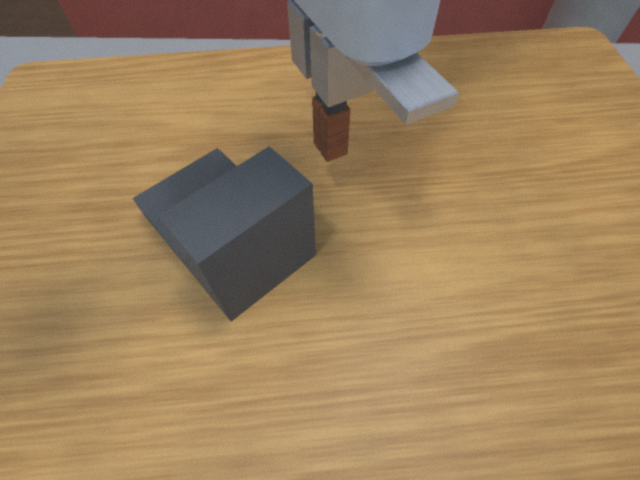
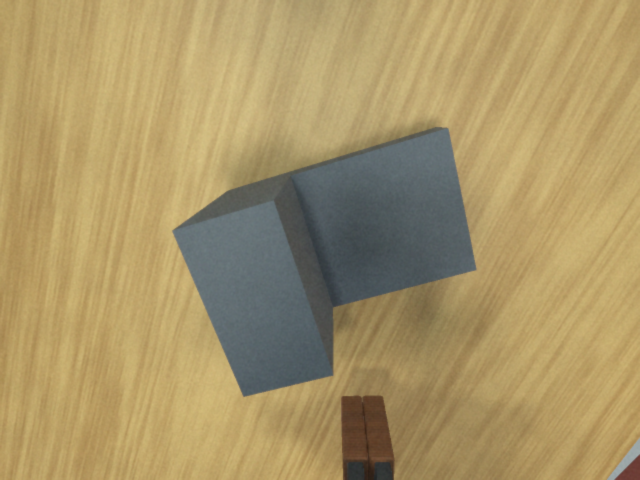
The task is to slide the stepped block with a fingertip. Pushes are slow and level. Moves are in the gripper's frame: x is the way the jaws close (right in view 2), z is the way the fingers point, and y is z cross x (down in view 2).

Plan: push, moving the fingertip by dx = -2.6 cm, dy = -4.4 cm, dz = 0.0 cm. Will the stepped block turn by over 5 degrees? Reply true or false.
true

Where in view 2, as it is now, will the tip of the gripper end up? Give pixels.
(290, 307)

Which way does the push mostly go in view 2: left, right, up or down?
up

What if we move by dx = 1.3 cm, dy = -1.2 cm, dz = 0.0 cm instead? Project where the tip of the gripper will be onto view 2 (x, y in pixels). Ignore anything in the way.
(395, 381)
